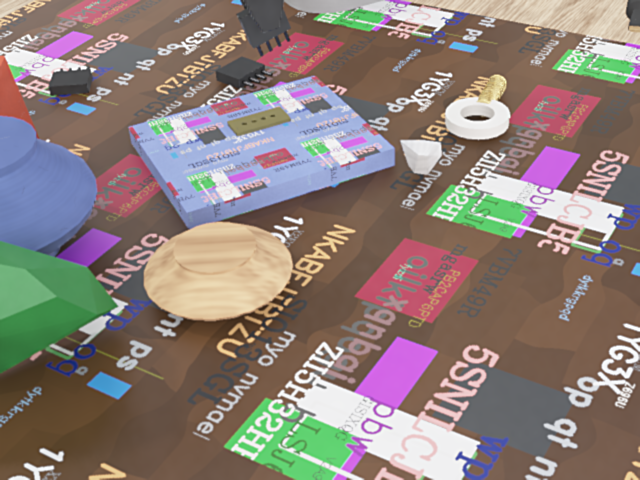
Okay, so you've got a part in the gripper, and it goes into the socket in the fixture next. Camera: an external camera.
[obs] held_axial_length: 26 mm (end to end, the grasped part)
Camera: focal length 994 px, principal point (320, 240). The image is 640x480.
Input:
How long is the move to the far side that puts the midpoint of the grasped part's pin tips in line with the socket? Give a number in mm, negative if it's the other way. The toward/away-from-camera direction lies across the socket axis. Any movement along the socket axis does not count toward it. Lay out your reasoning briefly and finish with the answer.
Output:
Lower end at (275, 48), socket at (258, 119)
Gap along the axis ≈ 26.6 mm
Pushed straight in, it lands at (279, 95)
Its miss has a component of 22.2 px to the far side
Scale that way ≈ 0.96 px/mm
Offset = 22.2 / 0.96 = 23.1 mm
Answer: -23.1

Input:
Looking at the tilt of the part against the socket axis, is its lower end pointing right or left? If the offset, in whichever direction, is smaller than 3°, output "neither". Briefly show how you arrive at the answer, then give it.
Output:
Lower end at (275, 48)
10 mm back along its center line: (268, 32)
If it were straight, that would be at (273, 29)
The difference has a component of 5.5 px left
At about 2.03 px/mm, that's 5.5 / 2.03 = 2.7 mm
Its rear end leans asin(2.7 / 10) = 16° that way, so its lower end points right
Answer: Right

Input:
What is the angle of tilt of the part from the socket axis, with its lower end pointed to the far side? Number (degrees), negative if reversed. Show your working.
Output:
Lower end at (275, 48)
10 mm back along its center line: (268, 32)
If it were straight, that would be at (273, 29)
The difference has a component of 1.1 px to the near side
At about 0.86 px/mm, that's 1.1 / 0.86 = 1.3 mm
Its rear end leans asin(1.3 / 10) = 7° that way, so its lower end points to the far side
Answer: 7

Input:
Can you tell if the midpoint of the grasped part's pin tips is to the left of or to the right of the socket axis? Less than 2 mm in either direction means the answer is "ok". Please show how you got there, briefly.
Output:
Lower end at (275, 48), socket at (258, 119)
Gap along the axis ≈ 26.6 mm
Pushed straight in, it lands at (279, 95)
Its miss has a component of 23.1 px right
Scale that way ≈ 1.98 px/mm
Offset = 23.1 / 1.98 = 11.7 mm
Answer: Right

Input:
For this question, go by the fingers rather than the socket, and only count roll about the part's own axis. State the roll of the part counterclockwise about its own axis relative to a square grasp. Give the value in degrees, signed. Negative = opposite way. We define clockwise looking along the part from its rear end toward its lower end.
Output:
0

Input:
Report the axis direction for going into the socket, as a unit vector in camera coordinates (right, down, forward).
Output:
[0.05, 0.80, 0.60]

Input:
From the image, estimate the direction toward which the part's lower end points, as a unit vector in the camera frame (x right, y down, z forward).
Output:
[0.31, 0.66, 0.68]

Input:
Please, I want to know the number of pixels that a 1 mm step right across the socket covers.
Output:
2.0
